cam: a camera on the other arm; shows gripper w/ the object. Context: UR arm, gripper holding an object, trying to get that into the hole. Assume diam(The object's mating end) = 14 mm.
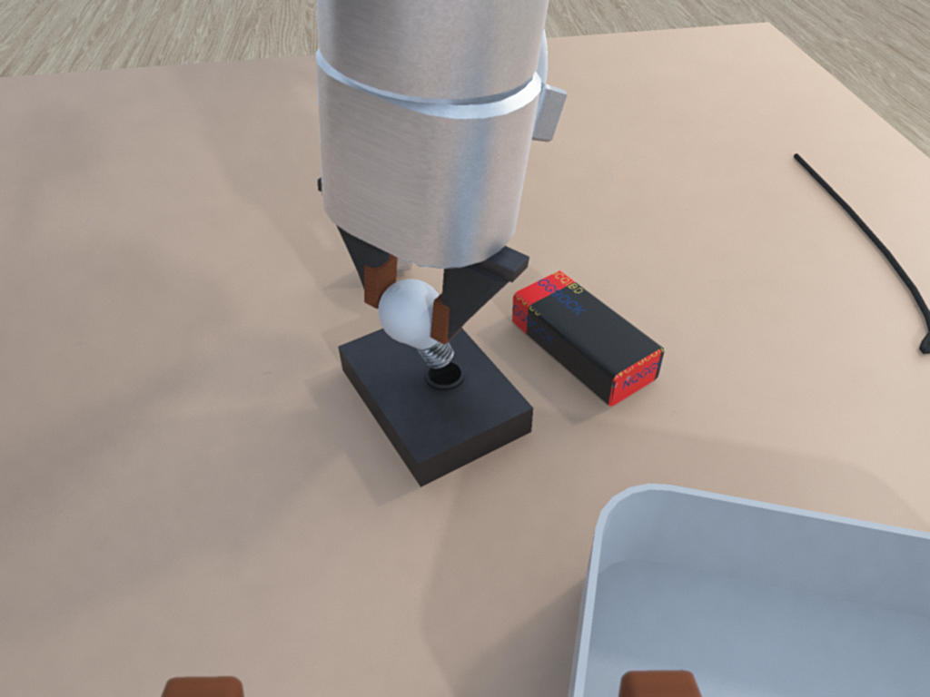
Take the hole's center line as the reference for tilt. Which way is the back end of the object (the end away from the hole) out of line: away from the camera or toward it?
Away from the camera
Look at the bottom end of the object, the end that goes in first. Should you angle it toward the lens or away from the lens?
away
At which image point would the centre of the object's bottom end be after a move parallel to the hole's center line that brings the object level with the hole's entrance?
(441, 367)
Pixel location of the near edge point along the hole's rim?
(445, 385)
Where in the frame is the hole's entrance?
(444, 373)
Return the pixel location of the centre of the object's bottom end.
(440, 358)
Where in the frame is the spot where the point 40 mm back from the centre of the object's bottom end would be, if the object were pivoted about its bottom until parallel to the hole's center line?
(437, 290)
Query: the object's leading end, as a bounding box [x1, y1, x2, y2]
[427, 347, 454, 369]
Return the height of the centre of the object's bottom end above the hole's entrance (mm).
6.1 mm
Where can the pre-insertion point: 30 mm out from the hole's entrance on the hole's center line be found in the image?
(442, 325)
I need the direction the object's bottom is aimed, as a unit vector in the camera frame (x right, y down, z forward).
[0.40, 0.66, 0.63]
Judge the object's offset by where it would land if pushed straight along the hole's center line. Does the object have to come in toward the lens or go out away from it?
in
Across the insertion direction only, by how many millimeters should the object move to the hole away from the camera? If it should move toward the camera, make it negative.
-3.9 mm
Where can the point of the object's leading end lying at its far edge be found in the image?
(440, 348)
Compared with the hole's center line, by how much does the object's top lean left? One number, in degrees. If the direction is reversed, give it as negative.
22
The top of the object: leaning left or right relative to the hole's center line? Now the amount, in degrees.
Left, 22 degrees
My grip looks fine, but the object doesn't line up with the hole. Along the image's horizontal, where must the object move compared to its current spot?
To the right of it.
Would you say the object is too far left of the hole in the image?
Yes
